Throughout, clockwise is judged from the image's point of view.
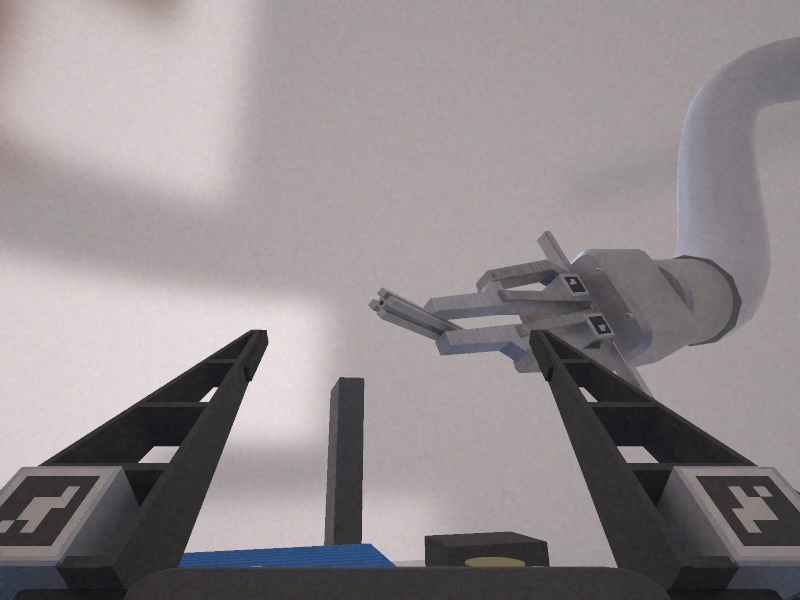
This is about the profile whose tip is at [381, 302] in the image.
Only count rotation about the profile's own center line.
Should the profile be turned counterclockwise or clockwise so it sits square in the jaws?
Clockwise

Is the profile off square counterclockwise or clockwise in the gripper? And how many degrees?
Counterclockwise, 22°

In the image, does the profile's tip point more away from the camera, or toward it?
Toward
